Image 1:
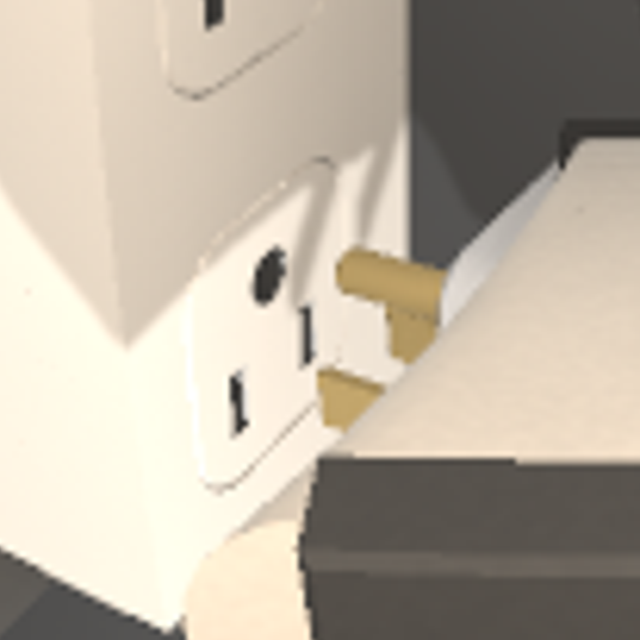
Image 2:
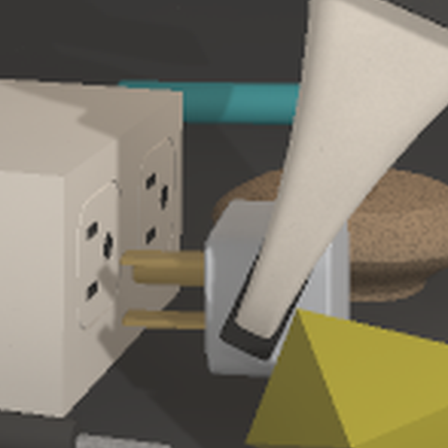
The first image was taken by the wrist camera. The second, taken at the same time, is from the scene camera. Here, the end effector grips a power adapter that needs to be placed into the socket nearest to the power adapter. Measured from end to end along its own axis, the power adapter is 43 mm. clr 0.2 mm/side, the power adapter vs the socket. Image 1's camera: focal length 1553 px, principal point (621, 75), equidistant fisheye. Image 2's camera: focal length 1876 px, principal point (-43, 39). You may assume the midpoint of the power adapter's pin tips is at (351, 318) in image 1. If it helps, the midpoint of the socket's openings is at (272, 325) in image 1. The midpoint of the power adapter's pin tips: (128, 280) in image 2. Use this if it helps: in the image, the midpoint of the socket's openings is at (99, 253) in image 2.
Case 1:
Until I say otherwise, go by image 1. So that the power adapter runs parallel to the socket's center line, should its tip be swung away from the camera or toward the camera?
toward

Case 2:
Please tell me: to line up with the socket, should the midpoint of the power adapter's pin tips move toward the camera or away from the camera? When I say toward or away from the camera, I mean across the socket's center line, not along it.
toward

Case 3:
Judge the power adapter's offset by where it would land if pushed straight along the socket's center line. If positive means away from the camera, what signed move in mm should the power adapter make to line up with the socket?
-3.7 mm

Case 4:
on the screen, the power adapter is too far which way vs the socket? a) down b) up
b

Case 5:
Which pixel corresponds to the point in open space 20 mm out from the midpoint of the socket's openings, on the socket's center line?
(449, 389)

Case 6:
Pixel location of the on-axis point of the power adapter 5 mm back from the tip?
(393, 331)

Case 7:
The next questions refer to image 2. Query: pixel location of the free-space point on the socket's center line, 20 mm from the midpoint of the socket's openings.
(194, 263)

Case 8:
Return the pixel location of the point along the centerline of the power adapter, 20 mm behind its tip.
(225, 284)

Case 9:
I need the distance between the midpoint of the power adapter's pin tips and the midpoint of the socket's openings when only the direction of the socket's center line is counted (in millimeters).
6.2 mm

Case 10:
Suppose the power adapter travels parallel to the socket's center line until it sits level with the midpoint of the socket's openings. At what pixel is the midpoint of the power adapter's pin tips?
(99, 277)

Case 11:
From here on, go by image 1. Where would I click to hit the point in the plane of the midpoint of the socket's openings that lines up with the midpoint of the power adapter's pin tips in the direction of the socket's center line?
(299, 300)

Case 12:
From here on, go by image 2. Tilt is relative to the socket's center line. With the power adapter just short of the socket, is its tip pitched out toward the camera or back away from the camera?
Out toward the camera

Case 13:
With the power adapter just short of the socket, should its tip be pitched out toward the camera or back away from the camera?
Back away from the camera

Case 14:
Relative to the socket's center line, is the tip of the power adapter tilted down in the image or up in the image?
down

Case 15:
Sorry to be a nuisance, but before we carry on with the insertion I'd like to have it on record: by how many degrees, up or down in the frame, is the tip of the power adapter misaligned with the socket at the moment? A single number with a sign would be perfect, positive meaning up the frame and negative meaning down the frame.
-3.6°
